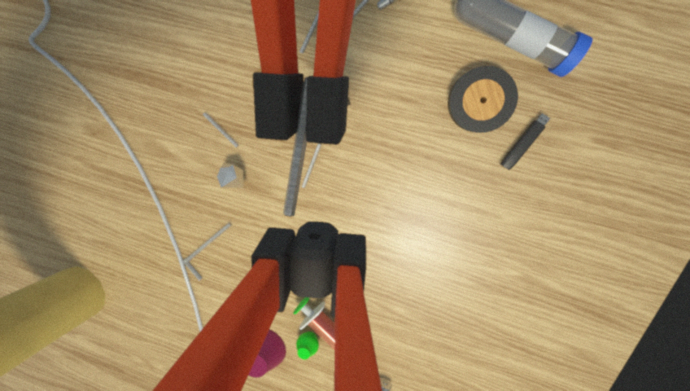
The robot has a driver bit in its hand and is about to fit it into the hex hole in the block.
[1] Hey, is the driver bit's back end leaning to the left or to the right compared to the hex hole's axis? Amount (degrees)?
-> Right, 8.9°
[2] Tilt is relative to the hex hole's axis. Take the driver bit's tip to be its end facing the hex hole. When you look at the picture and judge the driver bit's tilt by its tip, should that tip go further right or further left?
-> The tip should go further right.
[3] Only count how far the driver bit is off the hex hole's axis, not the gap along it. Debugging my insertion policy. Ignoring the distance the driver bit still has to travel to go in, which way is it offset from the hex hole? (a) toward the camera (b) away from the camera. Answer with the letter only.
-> b
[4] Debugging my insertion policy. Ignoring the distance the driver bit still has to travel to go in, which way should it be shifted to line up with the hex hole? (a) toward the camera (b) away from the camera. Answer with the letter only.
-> a
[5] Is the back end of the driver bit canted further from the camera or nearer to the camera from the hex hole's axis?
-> Further
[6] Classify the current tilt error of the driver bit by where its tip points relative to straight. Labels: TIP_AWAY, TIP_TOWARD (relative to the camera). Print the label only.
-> TIP_TOWARD
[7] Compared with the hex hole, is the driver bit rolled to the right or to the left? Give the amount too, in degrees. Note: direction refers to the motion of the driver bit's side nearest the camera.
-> Unclear from this view: probably between 36.0° left and 2.0° right. A closer look or another angle would help.
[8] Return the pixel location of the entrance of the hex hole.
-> (314, 236)
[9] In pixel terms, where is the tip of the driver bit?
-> (288, 215)
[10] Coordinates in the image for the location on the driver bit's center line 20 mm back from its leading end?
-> (298, 154)
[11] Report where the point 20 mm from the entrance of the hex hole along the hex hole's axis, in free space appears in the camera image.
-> (316, 178)
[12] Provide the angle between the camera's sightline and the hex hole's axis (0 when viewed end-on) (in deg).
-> 60.0°
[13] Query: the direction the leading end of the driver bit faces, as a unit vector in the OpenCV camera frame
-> [-0.19, 0.96, 0.20]
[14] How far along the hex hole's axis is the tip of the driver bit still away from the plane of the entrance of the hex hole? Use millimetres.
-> 6.1 mm
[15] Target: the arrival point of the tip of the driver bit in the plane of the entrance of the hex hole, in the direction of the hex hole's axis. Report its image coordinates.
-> (288, 231)
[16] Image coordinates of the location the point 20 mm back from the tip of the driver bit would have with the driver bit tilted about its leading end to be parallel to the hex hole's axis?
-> (288, 155)
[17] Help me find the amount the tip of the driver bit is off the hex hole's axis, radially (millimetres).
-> 9.2 mm
